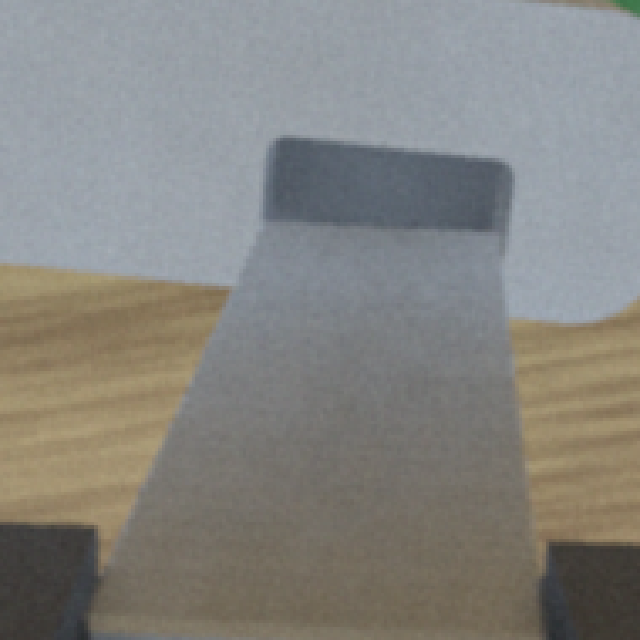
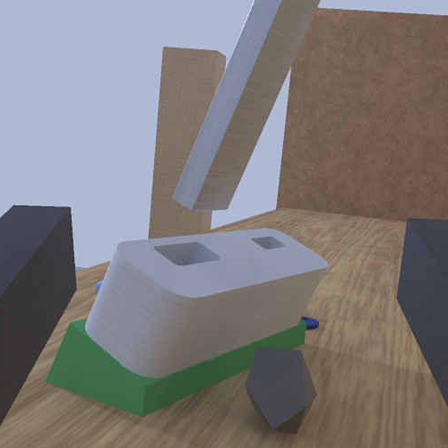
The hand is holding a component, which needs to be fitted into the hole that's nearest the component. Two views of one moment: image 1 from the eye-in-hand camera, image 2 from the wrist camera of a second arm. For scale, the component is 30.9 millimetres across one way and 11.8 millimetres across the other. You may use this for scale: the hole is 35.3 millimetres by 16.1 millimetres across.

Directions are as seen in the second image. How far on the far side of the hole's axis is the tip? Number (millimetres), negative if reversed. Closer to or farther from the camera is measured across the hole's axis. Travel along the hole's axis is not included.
3.0
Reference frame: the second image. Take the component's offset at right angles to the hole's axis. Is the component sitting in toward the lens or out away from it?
out
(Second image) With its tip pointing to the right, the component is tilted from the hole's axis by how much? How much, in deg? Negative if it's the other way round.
0
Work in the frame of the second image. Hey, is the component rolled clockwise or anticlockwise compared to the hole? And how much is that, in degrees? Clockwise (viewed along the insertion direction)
4° anticlockwise
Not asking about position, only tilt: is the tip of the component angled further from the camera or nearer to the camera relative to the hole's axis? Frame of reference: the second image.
nearer
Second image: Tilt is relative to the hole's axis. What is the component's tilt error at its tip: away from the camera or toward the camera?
The tip is off by 2° toward the camera.
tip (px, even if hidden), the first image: [378, 270]
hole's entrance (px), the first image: [386, 205]
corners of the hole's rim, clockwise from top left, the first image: [267, 133], [517, 161], [502, 275], [258, 249]
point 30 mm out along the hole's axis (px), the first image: [387, 245]
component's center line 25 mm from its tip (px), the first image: [371, 317]
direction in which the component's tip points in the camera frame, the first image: [0.03, -0.42, 0.91]
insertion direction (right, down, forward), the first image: [0.00, -0.40, 0.92]
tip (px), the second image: [200, 205]
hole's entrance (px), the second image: [188, 253]
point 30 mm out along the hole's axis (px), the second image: [215, 193]
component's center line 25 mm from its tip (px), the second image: [222, 153]
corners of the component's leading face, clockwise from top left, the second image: [173, 200], [208, 199], [225, 209], [191, 211]
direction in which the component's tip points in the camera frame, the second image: [-0.41, 0.87, 0.29]
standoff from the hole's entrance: 21.5 mm
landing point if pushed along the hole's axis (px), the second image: [181, 247]
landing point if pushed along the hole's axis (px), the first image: [379, 240]
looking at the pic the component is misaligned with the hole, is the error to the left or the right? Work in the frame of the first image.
to the left
